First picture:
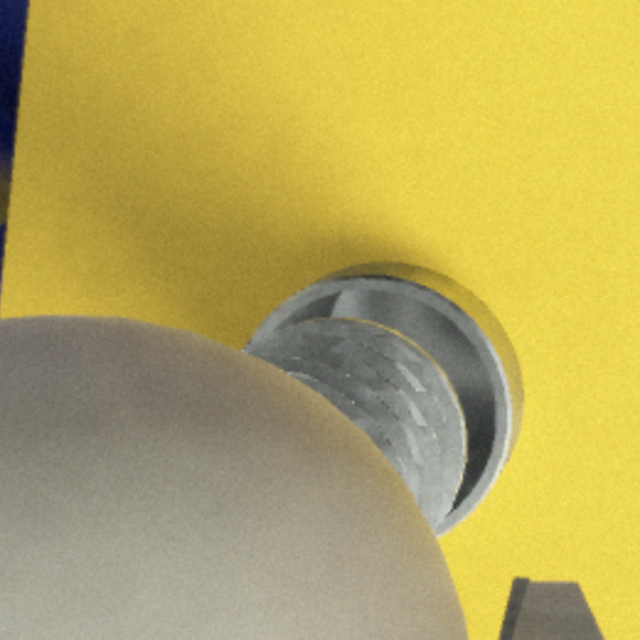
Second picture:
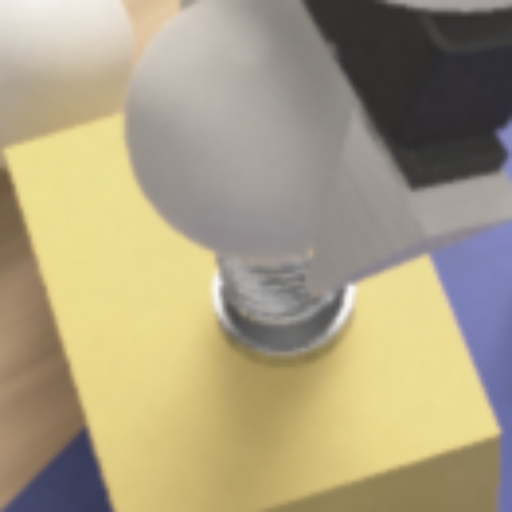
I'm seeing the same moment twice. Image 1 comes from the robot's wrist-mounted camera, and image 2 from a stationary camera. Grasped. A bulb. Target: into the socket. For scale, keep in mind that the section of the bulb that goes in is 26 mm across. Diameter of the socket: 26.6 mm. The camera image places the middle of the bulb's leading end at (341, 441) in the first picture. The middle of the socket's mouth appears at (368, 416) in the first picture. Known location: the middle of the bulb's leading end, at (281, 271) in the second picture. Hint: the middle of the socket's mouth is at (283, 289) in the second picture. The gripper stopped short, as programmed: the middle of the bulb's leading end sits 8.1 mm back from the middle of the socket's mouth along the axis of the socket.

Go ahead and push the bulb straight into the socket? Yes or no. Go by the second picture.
Yes. It's lined up and straight, so slide it straight in.

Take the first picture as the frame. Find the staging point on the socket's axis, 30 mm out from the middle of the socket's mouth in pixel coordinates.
(255, 530)

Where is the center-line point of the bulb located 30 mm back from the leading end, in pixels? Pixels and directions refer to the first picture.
(213, 570)

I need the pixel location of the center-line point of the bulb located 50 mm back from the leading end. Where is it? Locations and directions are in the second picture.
(263, 142)

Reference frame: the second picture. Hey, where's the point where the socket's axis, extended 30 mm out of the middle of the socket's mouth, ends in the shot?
(273, 216)

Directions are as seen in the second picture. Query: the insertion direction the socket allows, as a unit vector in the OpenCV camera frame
[0.06, 0.53, 0.85]

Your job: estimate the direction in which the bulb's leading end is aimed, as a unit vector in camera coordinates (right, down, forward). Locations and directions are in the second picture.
[0.07, 0.53, 0.84]

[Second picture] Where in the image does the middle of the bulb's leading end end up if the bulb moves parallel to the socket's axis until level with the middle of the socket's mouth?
(283, 290)

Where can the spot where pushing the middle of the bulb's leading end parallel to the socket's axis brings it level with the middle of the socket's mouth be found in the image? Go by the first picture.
(366, 415)

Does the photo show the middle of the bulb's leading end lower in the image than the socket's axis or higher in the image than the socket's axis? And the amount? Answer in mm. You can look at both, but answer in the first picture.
0.0 mm
